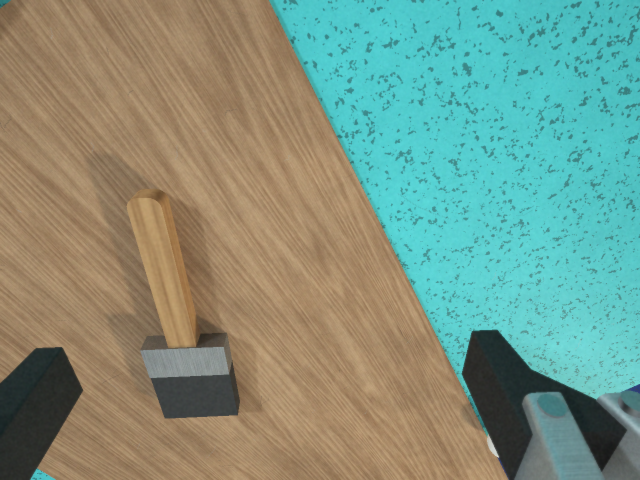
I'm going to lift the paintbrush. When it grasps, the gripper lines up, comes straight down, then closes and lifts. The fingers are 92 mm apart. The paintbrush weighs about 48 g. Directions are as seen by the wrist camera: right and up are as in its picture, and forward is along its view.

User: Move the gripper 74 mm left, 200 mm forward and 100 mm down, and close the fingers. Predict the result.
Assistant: It's held firmly, and lifts cleanly.
